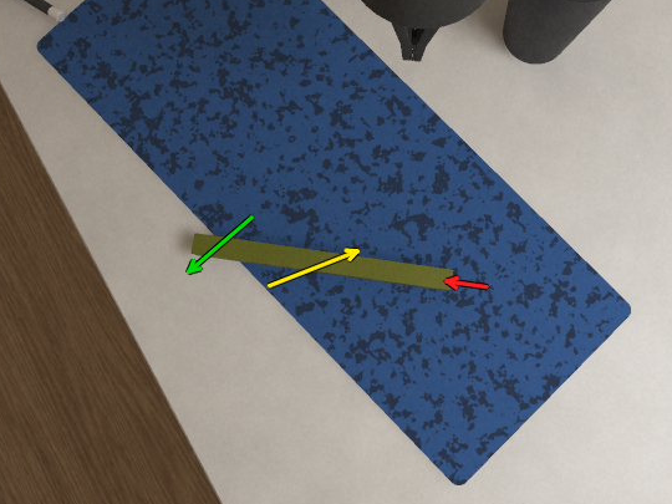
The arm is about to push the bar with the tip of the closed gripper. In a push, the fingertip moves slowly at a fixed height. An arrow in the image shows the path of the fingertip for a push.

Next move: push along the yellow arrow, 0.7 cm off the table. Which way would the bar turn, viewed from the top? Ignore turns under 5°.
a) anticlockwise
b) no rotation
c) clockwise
b
